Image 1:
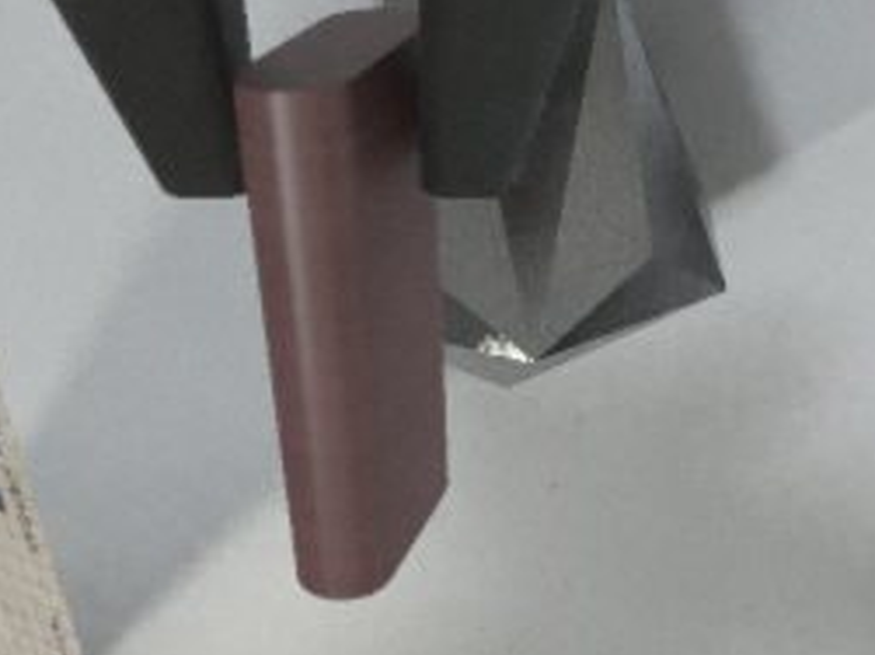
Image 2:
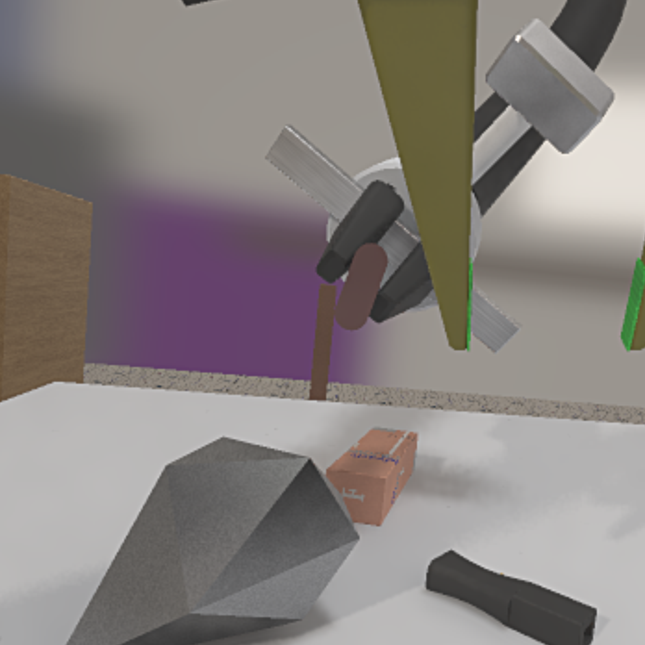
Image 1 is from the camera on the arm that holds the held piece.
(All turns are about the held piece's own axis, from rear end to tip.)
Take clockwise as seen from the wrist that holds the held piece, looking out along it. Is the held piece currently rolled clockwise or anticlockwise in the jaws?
clockwise
